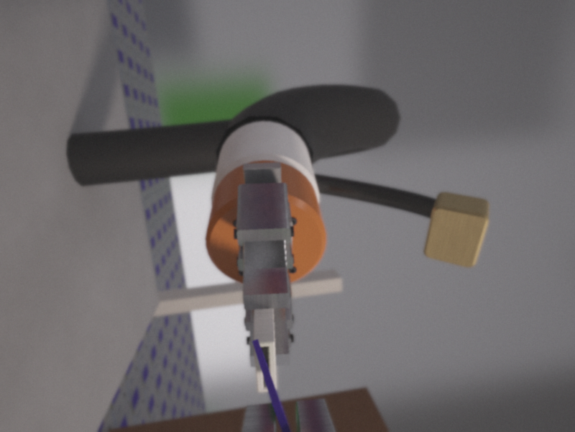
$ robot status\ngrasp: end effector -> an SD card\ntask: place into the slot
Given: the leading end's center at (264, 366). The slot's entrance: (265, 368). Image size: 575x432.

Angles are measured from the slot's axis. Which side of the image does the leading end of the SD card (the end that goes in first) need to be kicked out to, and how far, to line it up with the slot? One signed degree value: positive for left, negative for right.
-11.6°
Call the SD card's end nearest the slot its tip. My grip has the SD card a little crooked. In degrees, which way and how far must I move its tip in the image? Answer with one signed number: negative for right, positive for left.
-11.6°
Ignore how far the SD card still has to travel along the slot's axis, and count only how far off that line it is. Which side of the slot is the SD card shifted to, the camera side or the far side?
The camera side, 6 mm.
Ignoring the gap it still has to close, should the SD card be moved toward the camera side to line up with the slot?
No
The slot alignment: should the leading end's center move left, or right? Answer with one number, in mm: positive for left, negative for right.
0
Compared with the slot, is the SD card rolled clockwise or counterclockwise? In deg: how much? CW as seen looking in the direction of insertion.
12.7 degrees counterclockwise
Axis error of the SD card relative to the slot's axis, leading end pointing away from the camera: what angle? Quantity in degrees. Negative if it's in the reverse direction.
18.6
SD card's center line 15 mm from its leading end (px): (274, 395)
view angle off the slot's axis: 54.6 degrees
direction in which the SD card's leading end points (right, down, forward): [-0.26, -0.22, 0.94]
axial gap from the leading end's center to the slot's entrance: 3 mm
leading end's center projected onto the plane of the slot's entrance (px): (264, 358)
